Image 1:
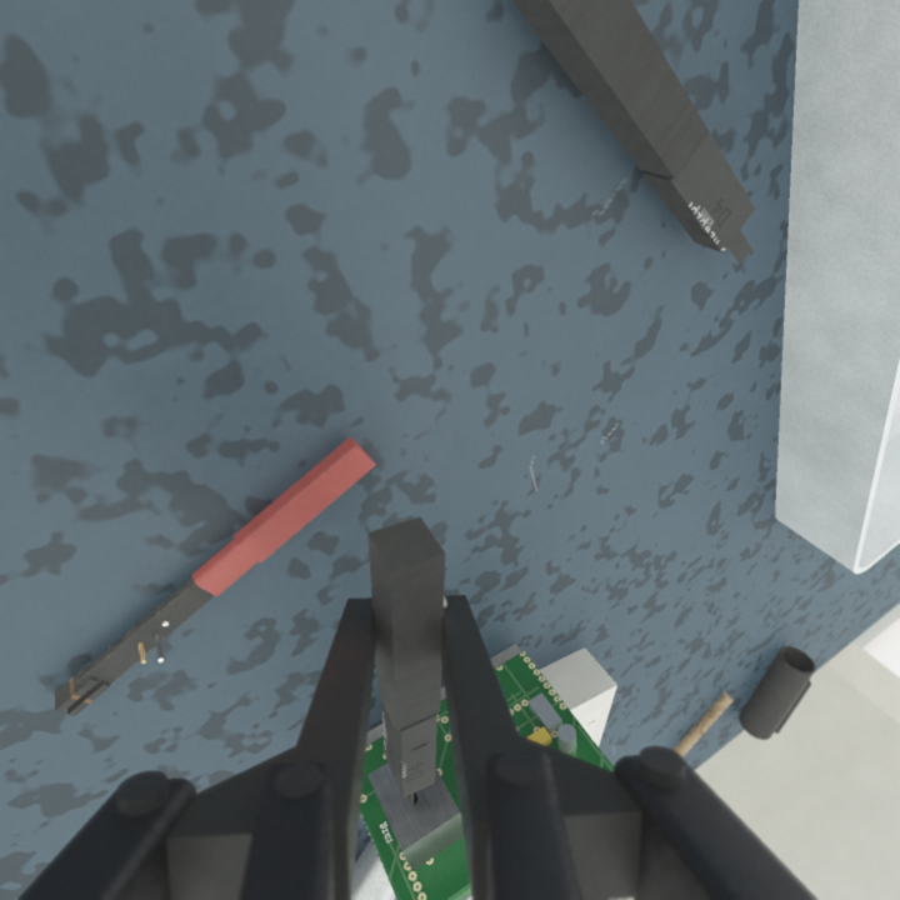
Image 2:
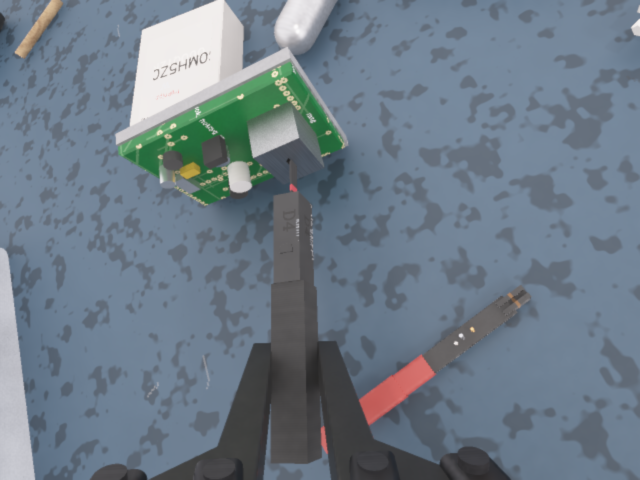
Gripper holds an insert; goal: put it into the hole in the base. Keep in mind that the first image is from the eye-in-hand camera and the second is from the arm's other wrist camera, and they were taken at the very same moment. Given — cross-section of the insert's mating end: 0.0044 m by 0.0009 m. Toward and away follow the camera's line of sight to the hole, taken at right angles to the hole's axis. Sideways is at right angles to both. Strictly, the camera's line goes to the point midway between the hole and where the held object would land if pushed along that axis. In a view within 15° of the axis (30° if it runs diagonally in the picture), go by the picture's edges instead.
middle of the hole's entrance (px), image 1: (412, 793)
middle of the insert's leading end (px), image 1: (409, 796)
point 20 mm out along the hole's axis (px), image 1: (396, 756)
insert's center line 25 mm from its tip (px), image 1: (408, 738)
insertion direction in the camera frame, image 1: [0.13, 0.76, 0.64]
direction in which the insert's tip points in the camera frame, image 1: [-0.03, 0.82, 0.57]
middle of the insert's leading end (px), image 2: (292, 162)
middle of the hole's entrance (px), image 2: (290, 163)
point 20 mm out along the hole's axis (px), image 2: (302, 219)
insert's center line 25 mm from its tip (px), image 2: (293, 239)
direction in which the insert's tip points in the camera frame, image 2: [-0.04, -0.94, 0.33]
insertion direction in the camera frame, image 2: [-0.21, -0.90, 0.39]
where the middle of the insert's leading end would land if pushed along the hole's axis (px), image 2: (292, 161)
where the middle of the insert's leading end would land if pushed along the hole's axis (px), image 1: (410, 798)

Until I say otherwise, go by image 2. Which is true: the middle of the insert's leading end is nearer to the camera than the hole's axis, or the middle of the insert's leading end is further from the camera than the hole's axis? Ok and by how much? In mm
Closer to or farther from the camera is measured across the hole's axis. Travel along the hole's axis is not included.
nearer, 1 mm

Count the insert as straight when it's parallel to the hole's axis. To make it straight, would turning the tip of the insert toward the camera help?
No

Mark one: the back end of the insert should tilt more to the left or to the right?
right

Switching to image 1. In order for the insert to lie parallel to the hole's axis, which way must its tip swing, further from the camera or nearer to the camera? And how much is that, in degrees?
0 degrees
